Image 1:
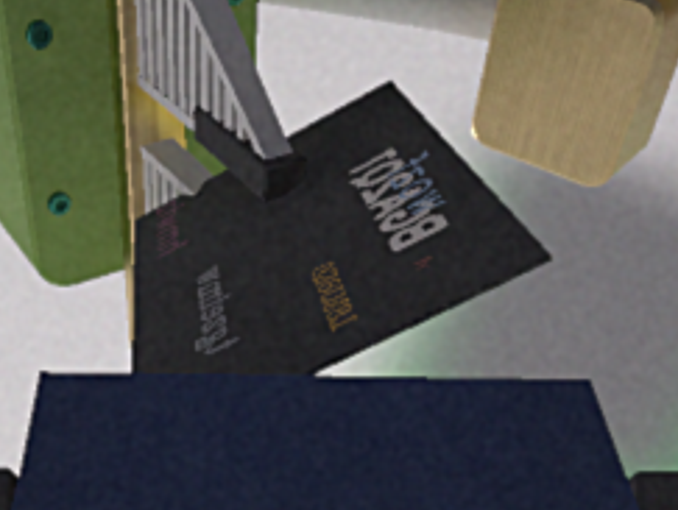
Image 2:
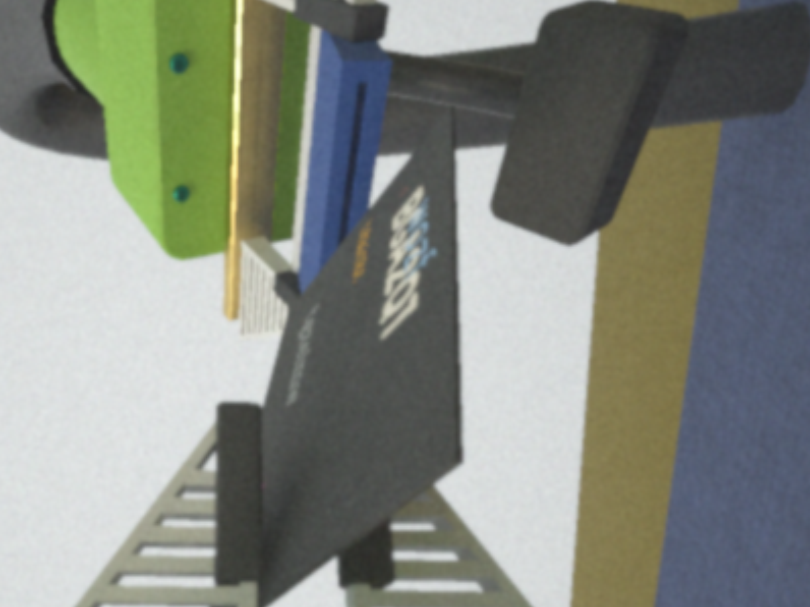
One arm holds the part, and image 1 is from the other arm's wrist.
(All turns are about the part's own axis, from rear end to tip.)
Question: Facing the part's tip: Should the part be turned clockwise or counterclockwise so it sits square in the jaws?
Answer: Clockwise
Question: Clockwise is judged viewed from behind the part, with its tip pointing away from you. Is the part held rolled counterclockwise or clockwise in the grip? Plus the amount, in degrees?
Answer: Clockwise, 27 degrees
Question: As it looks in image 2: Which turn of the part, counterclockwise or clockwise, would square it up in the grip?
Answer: Counterclockwise
